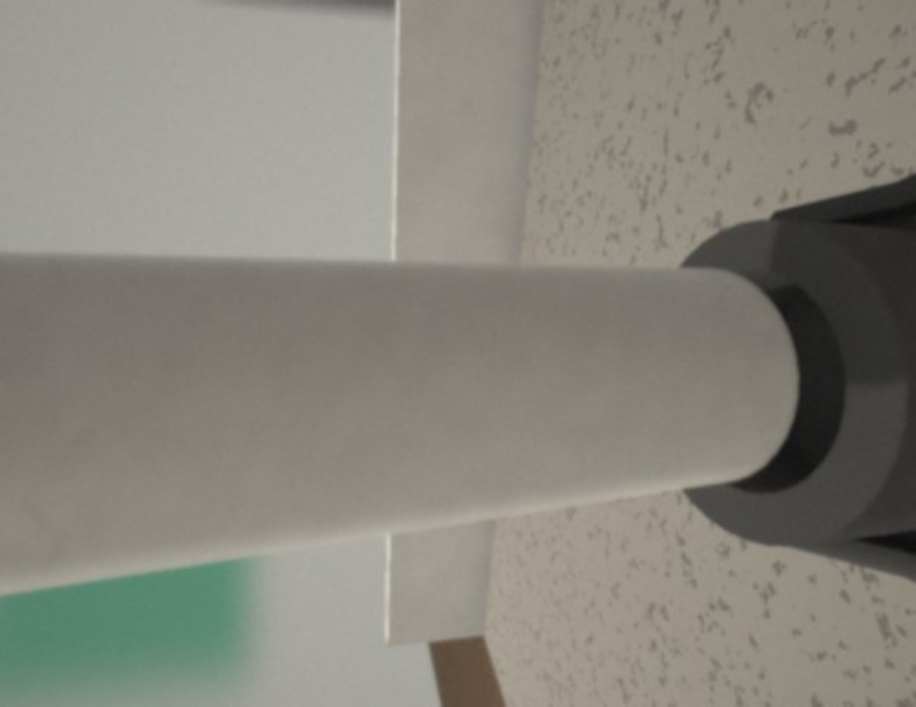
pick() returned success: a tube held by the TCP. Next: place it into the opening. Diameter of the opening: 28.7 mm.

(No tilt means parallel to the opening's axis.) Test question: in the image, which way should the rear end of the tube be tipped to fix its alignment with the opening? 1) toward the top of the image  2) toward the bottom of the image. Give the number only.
1
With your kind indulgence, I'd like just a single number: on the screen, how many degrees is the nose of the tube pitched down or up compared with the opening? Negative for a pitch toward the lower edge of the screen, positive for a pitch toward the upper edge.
+1.7°
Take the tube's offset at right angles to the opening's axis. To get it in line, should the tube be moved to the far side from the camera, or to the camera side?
To the far side from the camera, 6.6 mm.
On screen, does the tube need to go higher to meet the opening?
No
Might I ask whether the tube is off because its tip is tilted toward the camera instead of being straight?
No
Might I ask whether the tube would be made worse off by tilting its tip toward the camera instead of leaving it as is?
No
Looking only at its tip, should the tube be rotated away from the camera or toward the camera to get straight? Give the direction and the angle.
Toward the camera, 4.6°
